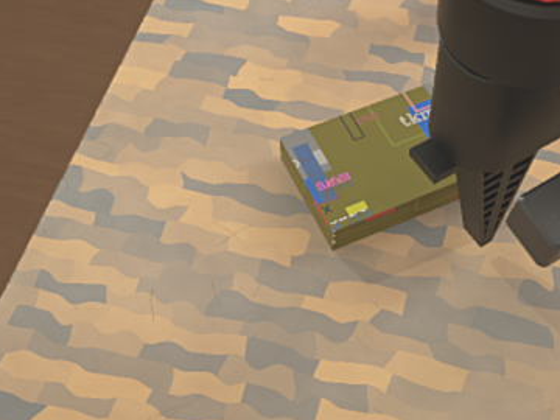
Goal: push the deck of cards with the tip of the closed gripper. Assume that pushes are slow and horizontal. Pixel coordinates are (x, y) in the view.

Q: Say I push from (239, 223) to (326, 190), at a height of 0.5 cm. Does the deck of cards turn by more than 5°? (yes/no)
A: no
